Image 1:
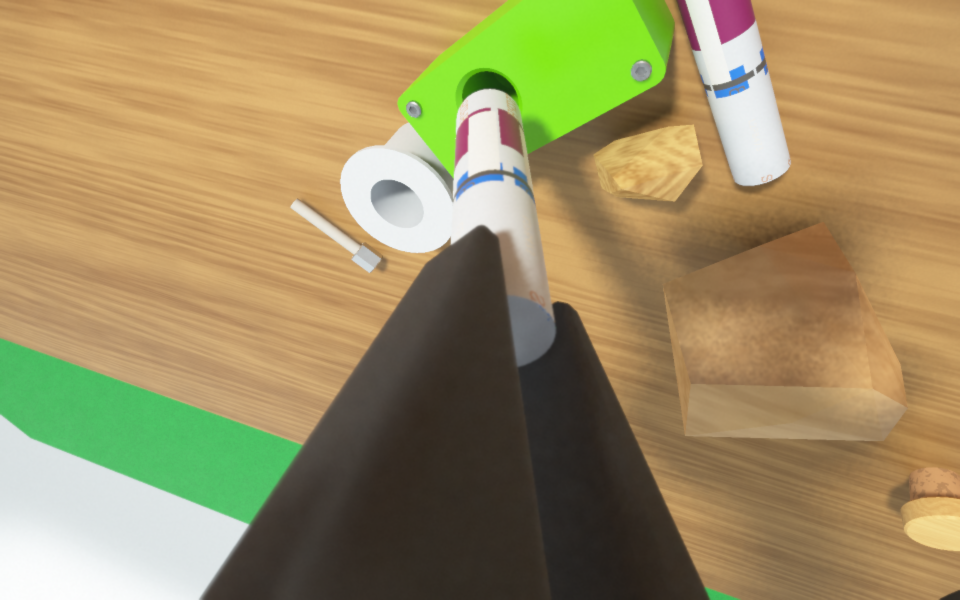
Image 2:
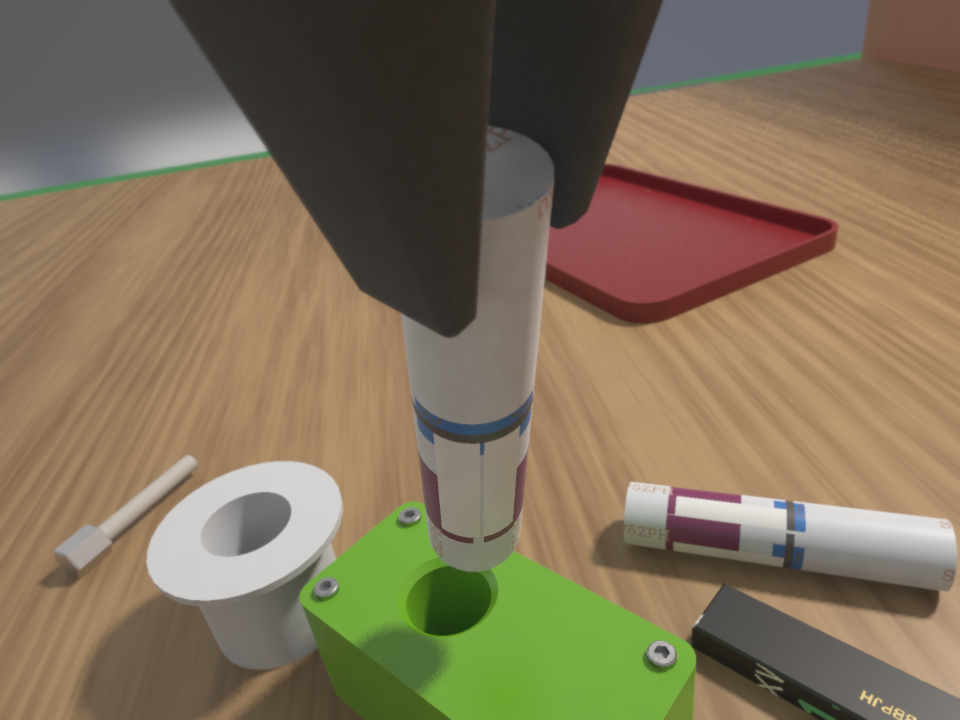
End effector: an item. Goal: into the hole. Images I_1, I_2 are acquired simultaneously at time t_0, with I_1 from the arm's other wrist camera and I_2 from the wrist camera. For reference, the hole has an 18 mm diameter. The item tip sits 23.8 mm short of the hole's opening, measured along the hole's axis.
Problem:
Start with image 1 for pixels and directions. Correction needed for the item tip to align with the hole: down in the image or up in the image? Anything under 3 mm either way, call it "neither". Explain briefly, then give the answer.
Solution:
Tip at (488, 121), hole at (488, 103)
Gap along the axis ≈ 23.8 mm
Pushed straight in, it lands at (514, 82)
Its miss has a component of 25.0 px up in the image
Scale that way ≈ 3.32 px/mm
Offset = 25.0 / 3.32 = 7.5 mm
=> down
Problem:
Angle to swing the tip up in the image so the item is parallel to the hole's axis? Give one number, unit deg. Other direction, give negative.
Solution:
+4
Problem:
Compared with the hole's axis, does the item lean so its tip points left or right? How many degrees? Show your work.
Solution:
Tip at (488, 121)
30 mm back along its center line: (492, 183)
If it were straight, that would be at (446, 186)
The difference has a component of 43.9 px right
At about 4.43 px/mm, that's 43.9 / 4.43 = 9.9 mm
Its back end leans asin(9.9 / 30) = 19° that way, so its tip points left
=> left, 19°
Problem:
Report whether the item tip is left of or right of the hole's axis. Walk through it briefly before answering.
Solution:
Tip at (488, 121), hole at (488, 103)
Gap along the axis ≈ 23.8 mm
Pushed straight in, it lands at (514, 82)
Its miss has a component of 25.6 px right
Scale that way ≈ 3.3 px/mm
Offset = 25.6 / 3.3 = 7.8 mm
=> right
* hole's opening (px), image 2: (447, 593)
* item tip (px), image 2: (474, 527)
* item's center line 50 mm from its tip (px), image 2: (471, 338)
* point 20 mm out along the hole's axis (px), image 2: (431, 522)
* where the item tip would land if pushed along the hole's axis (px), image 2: (490, 615)
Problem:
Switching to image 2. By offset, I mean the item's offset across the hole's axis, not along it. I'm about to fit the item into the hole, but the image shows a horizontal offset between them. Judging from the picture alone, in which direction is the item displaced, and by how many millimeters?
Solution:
Right, 7.6 mm.
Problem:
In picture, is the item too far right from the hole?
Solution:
Yes
